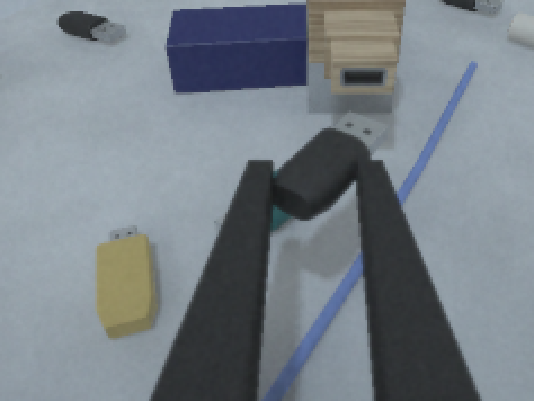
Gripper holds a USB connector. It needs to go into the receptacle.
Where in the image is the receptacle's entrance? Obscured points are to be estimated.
(363, 77)
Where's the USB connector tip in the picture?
(368, 124)
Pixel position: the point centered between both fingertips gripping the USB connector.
(315, 173)
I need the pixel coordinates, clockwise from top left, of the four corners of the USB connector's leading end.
(349, 110), (389, 125), (387, 138), (348, 124)
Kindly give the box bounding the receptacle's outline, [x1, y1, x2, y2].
[343, 70, 384, 84]
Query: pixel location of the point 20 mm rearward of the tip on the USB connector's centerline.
(327, 165)
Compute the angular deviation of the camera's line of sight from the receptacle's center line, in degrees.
31
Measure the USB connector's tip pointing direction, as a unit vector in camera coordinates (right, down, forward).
[0.55, -0.52, 0.65]
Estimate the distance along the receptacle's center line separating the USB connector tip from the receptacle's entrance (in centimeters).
3.00
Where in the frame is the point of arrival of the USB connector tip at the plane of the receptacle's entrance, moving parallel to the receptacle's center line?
(360, 67)
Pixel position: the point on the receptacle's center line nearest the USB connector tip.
(371, 135)
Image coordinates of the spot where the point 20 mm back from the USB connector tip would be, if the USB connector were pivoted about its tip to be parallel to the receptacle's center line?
(375, 174)
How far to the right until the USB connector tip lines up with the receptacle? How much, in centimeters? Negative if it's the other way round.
+0.05
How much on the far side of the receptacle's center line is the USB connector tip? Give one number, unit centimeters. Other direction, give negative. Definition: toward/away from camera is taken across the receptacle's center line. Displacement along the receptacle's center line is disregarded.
-0.37
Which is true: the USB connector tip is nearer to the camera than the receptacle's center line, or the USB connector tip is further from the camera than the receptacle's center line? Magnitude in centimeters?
0.37 cm nearer
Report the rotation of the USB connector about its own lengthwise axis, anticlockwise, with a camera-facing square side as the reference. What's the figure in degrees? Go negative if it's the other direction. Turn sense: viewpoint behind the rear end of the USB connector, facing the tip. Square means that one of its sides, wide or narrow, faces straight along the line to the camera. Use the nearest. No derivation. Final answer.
+32
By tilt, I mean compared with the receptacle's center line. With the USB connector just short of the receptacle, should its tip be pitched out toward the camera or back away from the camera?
Out toward the camera
